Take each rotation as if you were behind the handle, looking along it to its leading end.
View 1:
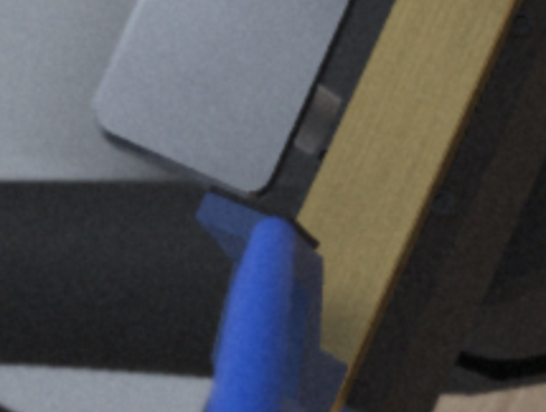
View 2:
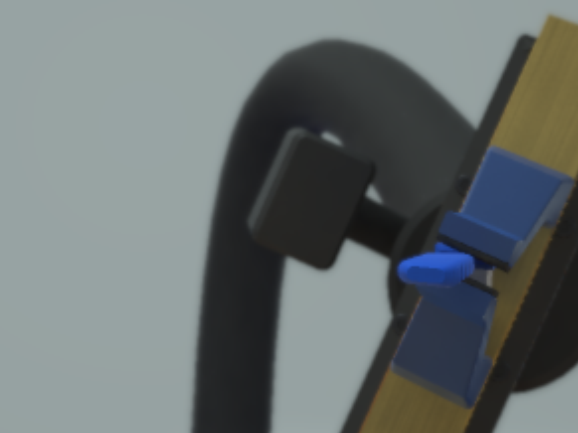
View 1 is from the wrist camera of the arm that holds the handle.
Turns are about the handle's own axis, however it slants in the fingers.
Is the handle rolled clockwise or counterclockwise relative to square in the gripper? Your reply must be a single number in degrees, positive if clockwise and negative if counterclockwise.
19

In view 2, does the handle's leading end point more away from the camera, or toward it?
toward
